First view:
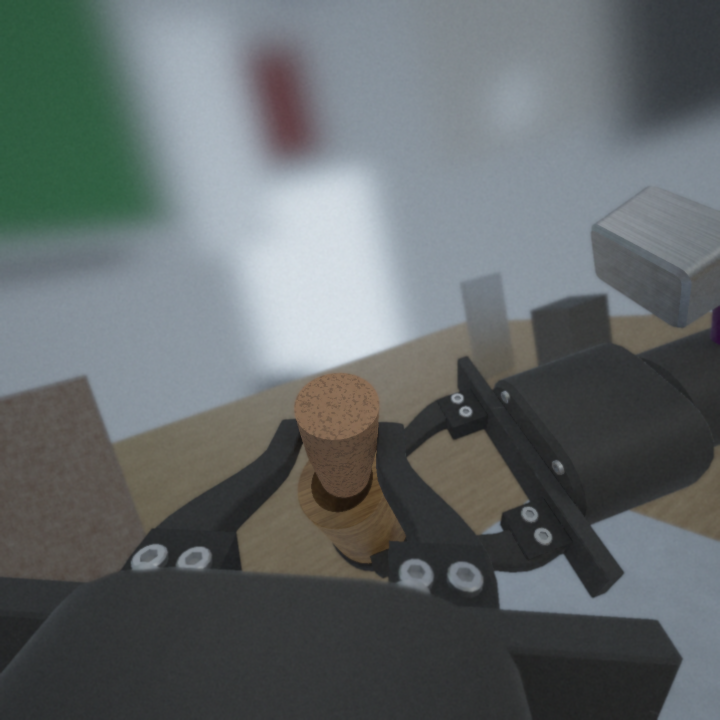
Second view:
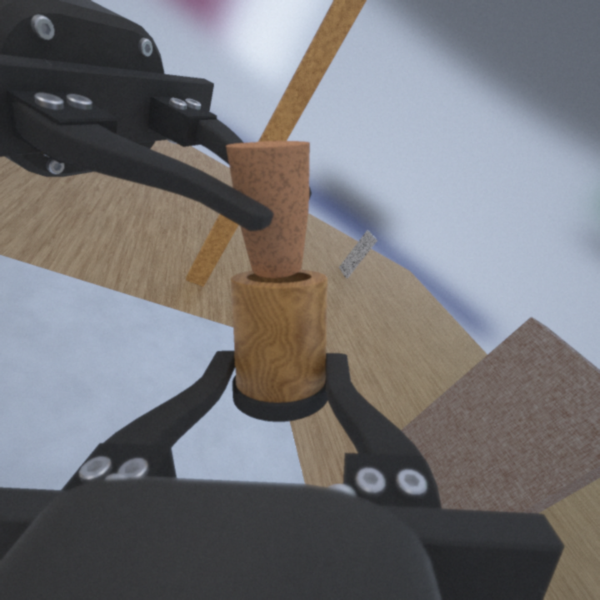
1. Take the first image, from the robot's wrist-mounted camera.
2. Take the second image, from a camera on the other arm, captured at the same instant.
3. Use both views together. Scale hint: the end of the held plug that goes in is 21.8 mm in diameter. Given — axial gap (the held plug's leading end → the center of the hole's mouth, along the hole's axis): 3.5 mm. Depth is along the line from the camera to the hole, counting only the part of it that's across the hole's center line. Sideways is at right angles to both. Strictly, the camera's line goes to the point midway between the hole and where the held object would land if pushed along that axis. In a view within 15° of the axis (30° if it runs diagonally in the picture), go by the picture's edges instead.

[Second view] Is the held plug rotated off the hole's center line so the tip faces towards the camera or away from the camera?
away

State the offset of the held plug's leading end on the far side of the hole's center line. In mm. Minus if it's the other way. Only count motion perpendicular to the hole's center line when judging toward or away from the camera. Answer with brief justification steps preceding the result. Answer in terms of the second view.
The second view: tip at (276, 267), hole at (279, 276)
The first view: tip at (344, 473), hole at (341, 479)
Let g be the gap along the axis, d the offset away from the second view's camera, and s the offset to the right in the second view
s ≈ -0.8 mm
In the second view it looks 3.1 mm out along the axis: 0.98 g + 0.19 d = 3.1
In the first view it looks 2.0 mm across the axis (right is positive): -0.99 d + 0.17 s = 2.0
Solving: g = 3.6 mm, d = -2.2 mm
Answer: -2.2

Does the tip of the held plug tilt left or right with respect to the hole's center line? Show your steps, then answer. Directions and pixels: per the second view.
Tip at (276, 267)
30 mm back along its center line: (270, 170)
If it were straight, that would be at (275, 170)
The difference has a component of 4.7 px left
At about 3.37 px/mm, that's 4.7 / 3.37 = 1.4 mm
Its back end leans asin(1.4 / 30) = 3° that way, so its tip points right
Answer: right
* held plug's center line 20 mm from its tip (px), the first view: (340, 439)
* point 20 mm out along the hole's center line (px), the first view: (321, 451)
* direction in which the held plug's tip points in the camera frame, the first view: [0.03, 0.71, 0.70]
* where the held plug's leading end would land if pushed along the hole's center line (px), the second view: (277, 277)
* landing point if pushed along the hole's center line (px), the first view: (347, 478)
